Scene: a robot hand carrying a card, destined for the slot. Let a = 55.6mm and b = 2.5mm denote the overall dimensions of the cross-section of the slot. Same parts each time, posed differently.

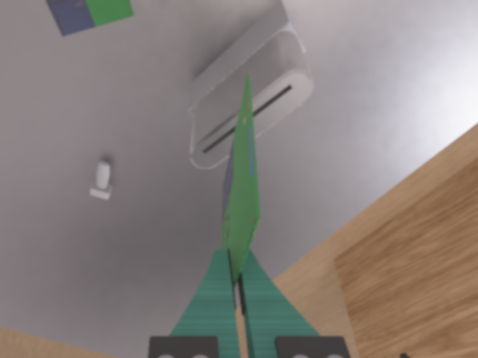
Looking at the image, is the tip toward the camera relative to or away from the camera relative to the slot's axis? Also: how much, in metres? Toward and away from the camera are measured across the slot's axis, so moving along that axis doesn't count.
toward, 0.0072 m

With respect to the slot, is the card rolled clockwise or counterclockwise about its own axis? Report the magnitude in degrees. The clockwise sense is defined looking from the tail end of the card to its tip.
counterclockwise, 41°

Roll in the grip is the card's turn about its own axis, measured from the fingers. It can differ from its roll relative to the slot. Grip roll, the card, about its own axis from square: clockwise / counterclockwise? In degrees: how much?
clockwise, 6°

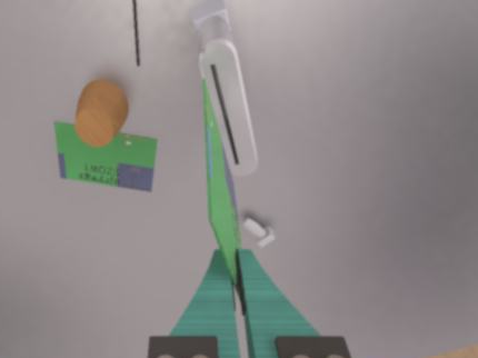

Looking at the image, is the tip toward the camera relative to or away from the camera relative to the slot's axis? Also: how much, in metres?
toward, 0.0050 m

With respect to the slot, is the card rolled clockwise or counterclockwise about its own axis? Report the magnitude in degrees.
0°

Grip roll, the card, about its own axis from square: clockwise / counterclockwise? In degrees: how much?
counterclockwise, 18°

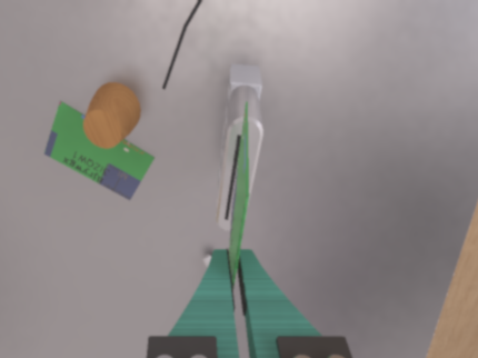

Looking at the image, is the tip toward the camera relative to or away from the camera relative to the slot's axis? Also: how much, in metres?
toward, 0.0232 m

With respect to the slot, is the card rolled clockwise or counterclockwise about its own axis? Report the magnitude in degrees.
counterclockwise, 1°

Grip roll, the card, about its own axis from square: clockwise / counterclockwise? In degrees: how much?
clockwise, 2°

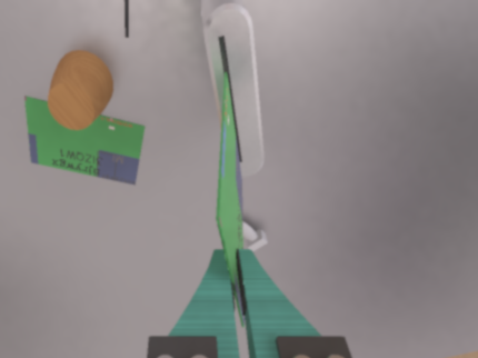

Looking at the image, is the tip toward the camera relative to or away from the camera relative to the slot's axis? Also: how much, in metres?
away, 0.0108 m

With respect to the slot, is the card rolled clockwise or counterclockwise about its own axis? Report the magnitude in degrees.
0°

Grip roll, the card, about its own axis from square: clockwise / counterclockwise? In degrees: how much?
counterclockwise, 14°

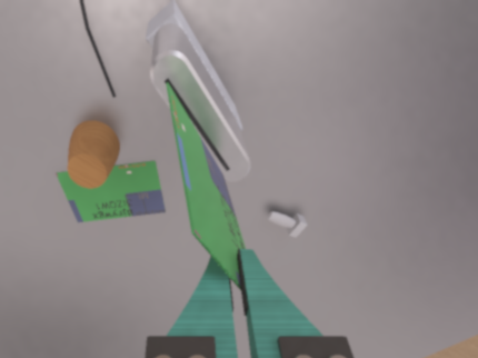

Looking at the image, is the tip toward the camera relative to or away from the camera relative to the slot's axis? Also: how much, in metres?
toward, 0.0032 m

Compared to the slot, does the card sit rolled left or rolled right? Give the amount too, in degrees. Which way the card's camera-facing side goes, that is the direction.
right, 5°

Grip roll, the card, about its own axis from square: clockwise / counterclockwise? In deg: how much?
counterclockwise, 30°

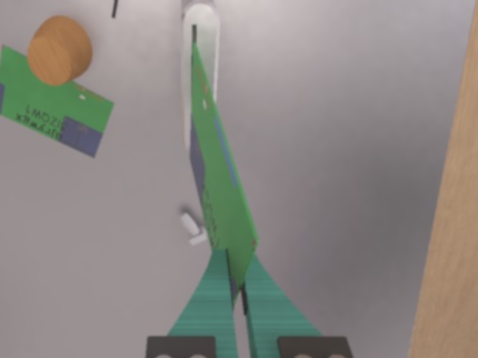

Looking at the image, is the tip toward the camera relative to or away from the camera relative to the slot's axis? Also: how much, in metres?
toward, 0.0043 m

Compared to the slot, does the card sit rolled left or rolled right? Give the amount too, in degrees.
0°

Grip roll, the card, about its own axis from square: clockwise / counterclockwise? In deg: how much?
clockwise, 1°

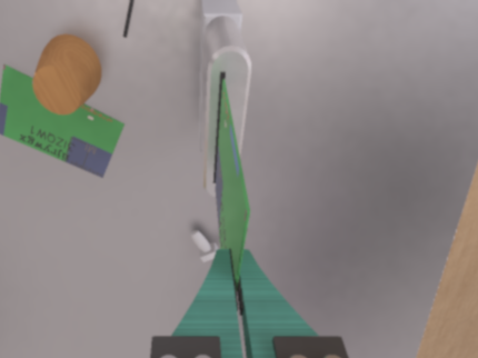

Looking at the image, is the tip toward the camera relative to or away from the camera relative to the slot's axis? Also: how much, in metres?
0.0000 m

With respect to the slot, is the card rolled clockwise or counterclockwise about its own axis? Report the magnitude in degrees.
0°

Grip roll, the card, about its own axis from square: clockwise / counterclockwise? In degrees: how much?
0°
